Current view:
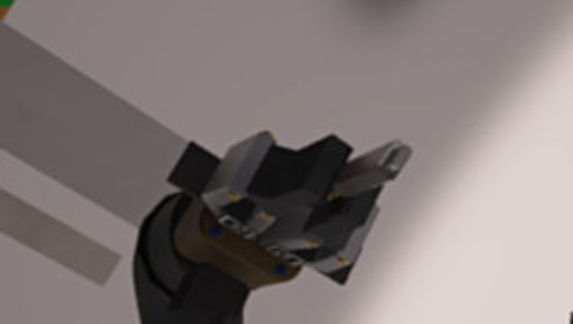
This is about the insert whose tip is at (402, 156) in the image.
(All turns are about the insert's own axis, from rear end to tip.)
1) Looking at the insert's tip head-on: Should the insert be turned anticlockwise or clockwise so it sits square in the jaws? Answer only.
Anticlockwise
